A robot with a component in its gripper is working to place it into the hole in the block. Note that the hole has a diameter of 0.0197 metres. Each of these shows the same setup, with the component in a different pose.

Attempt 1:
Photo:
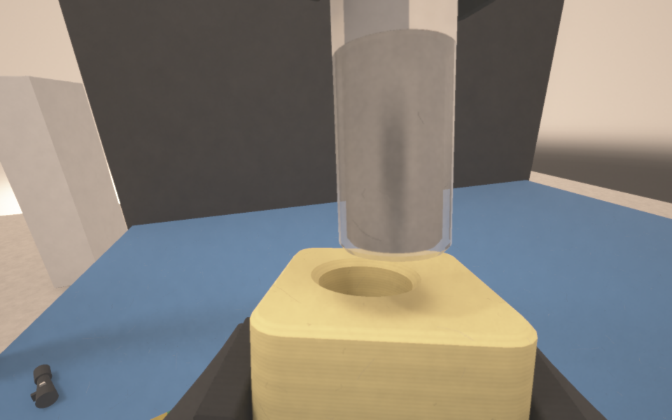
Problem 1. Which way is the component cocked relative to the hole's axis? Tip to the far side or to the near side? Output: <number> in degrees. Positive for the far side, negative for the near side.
+1
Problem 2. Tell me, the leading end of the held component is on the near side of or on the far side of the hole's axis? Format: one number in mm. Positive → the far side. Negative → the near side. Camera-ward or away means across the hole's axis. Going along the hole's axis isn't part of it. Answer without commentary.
-13.3
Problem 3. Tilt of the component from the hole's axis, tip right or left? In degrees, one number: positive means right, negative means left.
+2
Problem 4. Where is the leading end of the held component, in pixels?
[393, 245]
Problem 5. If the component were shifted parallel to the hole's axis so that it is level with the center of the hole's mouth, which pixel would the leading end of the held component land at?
[391, 303]
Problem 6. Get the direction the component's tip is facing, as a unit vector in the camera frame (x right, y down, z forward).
[0.04, 0.99, 0.15]

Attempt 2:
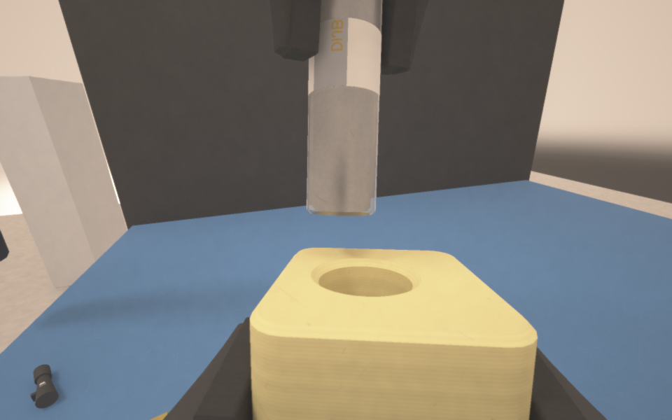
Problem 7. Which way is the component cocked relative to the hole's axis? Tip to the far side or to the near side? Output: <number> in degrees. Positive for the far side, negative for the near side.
-4
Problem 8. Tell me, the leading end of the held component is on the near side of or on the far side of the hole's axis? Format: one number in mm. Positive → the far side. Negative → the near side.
+13.4
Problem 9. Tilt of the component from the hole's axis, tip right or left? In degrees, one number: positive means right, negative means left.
-1
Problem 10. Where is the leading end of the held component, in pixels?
[341, 213]
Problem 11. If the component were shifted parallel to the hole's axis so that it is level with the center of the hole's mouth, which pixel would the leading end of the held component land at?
[340, 255]
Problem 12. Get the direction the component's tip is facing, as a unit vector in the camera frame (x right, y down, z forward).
[-0.02, 1.00, 0.07]

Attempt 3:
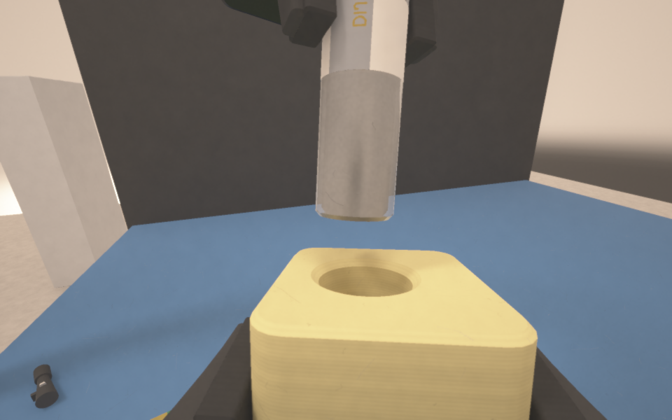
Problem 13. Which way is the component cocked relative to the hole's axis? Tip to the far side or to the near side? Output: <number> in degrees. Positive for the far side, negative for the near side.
-1
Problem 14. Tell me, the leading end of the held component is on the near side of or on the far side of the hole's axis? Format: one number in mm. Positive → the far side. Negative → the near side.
+5.1
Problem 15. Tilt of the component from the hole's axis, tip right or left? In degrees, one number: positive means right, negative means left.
-2
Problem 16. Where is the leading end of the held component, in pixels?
[353, 216]
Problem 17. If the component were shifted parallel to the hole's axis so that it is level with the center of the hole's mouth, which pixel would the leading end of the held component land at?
[352, 265]
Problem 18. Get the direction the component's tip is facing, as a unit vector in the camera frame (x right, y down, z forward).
[-0.05, 0.99, 0.11]

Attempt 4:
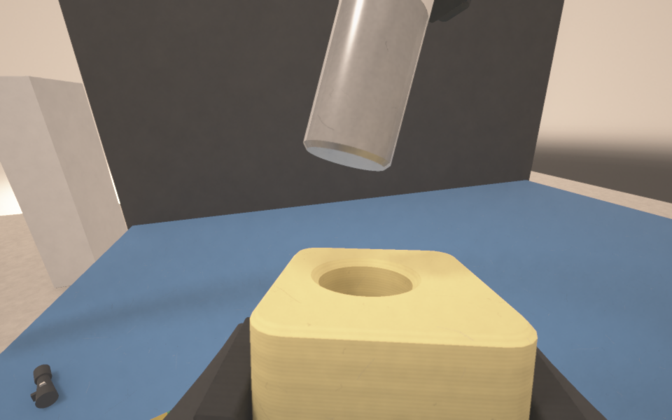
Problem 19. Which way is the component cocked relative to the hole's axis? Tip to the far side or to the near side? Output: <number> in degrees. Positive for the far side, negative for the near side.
-7
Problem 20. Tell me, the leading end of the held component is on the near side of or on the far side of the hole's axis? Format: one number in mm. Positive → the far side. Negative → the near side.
-2.3
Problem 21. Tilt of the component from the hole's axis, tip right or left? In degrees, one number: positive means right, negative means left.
-13
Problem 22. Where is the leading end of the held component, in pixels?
[345, 159]
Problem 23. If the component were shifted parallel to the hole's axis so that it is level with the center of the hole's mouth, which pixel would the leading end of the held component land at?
[343, 277]
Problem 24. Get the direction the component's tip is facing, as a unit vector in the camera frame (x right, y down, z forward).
[-0.25, 0.97, 0.02]

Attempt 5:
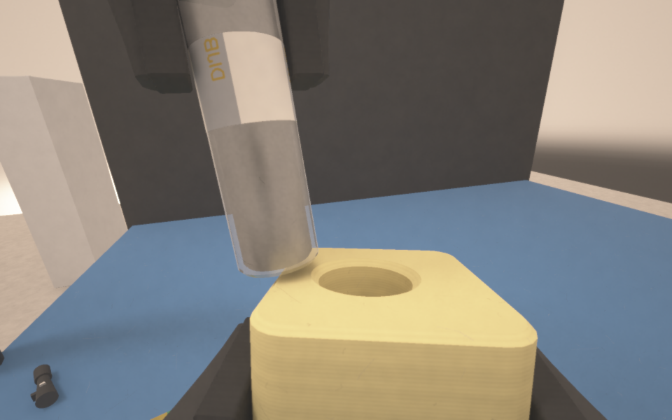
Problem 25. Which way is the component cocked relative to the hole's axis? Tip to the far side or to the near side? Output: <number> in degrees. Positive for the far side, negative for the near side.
+3
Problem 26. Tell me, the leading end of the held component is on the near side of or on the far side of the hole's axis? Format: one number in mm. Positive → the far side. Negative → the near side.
+2.9
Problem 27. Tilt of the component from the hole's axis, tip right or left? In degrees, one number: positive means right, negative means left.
+9
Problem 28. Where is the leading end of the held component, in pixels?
[279, 261]
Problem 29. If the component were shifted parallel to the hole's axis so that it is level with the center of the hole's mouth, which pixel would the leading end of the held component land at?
[280, 269]
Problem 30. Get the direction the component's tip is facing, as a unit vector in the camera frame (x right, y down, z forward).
[0.15, 0.97, 0.19]

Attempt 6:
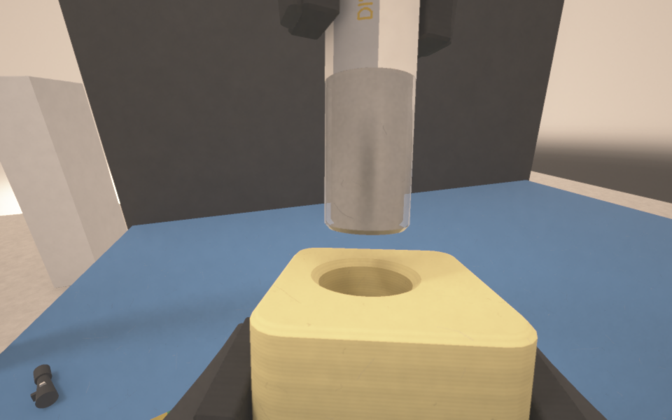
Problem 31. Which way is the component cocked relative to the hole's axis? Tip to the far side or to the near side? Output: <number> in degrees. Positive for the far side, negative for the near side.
0
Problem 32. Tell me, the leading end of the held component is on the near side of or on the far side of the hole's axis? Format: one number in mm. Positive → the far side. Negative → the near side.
0.0
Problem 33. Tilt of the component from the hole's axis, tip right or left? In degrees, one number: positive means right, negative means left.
0
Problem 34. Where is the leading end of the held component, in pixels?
[366, 227]
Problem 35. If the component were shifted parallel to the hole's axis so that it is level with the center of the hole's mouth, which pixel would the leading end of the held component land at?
[365, 273]
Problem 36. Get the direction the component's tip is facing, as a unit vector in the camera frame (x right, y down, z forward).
[-0.01, 0.99, 0.13]

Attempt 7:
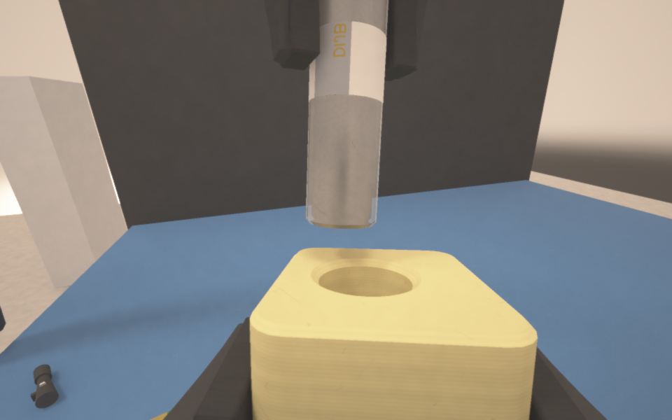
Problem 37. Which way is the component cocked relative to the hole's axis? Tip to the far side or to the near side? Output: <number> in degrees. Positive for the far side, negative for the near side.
-1
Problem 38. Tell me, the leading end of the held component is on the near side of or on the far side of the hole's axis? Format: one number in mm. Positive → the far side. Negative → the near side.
+11.7
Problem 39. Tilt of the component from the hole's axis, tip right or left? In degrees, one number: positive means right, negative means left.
-2
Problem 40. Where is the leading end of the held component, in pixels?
[340, 223]
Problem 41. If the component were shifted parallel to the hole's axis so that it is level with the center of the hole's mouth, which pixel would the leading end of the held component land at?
[340, 257]
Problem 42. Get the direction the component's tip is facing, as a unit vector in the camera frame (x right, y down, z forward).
[-0.04, 0.99, 0.12]
